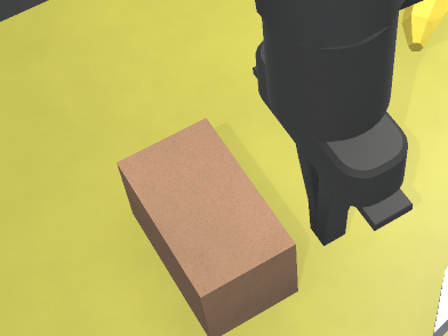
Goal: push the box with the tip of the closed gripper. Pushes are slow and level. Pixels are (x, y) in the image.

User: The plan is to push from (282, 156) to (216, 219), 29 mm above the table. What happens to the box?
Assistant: It slides along with almost no turn.
